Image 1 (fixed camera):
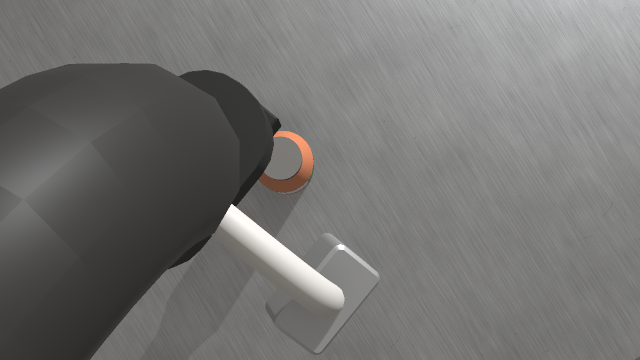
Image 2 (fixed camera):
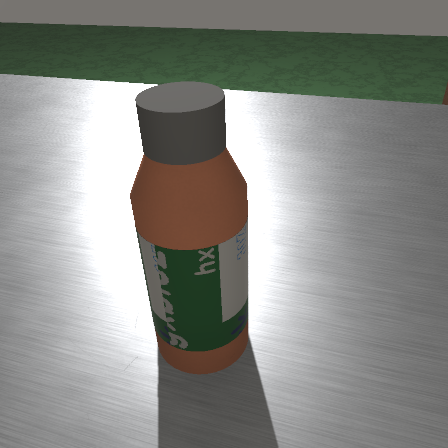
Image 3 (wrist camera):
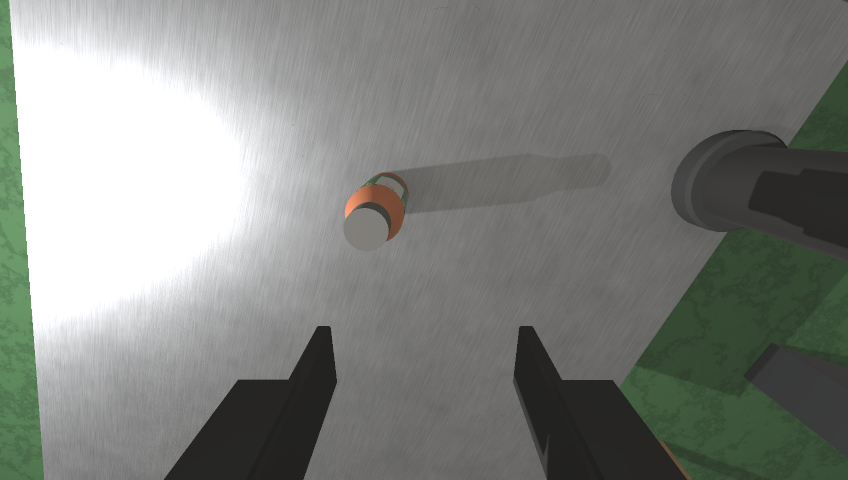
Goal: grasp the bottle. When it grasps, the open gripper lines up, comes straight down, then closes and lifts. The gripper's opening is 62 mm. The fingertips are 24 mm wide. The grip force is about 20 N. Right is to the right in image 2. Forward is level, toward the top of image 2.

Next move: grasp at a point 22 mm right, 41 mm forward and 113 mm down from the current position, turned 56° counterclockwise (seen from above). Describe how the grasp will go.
It's held firmly, and lifts cleanly.
